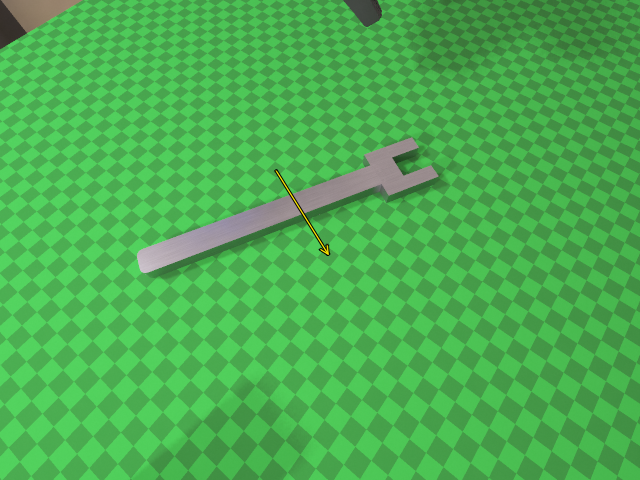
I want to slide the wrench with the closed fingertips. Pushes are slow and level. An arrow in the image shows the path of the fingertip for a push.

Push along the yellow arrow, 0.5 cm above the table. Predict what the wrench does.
It slides, and turns counterclockwise by about 30° (seen from above).
